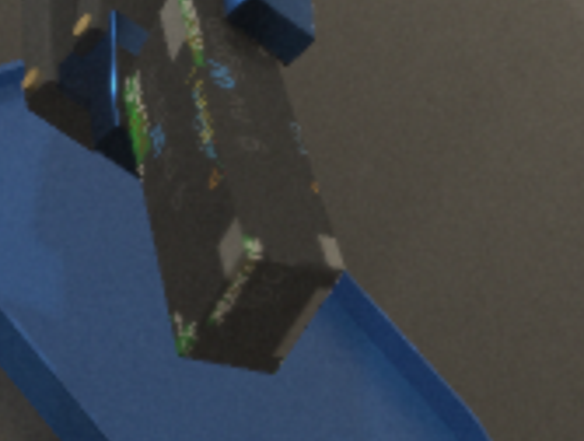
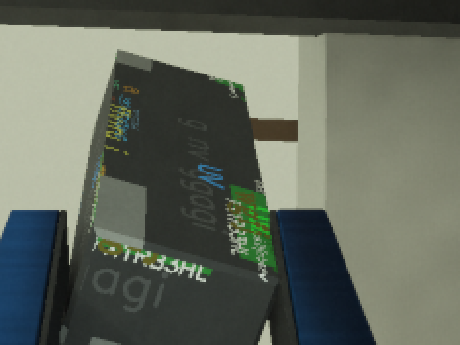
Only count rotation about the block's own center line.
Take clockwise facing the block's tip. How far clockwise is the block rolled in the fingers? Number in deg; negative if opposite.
-17

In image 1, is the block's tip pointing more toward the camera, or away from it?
toward

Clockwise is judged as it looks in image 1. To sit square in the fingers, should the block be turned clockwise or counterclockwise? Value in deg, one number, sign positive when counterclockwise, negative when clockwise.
-17
